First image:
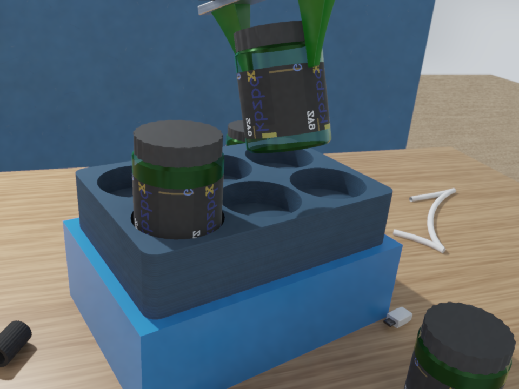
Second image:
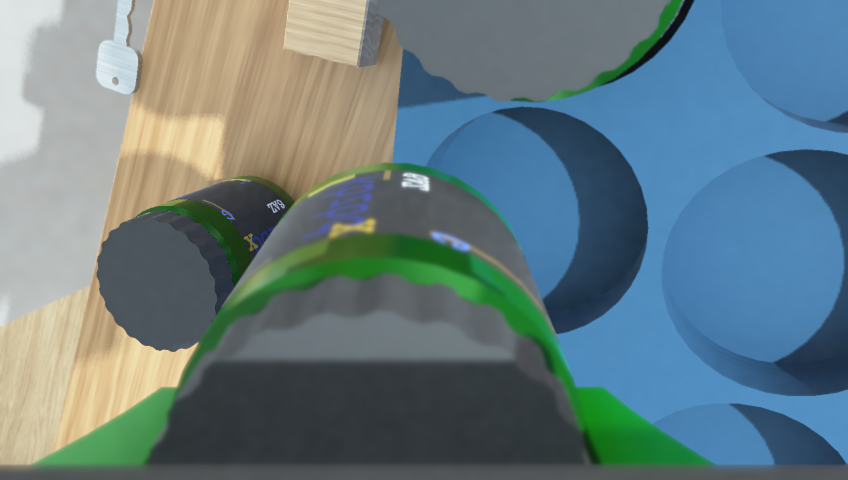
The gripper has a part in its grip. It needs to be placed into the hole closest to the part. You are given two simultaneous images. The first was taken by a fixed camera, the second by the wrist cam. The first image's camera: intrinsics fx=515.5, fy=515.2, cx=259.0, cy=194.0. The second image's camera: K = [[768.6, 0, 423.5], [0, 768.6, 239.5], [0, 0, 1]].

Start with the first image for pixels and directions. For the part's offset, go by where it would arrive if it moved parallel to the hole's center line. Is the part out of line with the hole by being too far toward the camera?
Yes
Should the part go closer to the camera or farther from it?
Farther
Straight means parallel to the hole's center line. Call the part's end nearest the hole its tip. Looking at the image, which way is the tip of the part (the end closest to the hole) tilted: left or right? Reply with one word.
right
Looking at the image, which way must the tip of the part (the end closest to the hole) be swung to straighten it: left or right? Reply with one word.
left
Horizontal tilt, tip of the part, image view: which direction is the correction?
Left
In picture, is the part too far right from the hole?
Yes
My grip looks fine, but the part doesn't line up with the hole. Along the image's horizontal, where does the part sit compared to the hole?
To the right of it.
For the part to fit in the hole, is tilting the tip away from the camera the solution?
Yes
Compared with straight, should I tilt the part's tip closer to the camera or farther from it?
Farther from the camera.
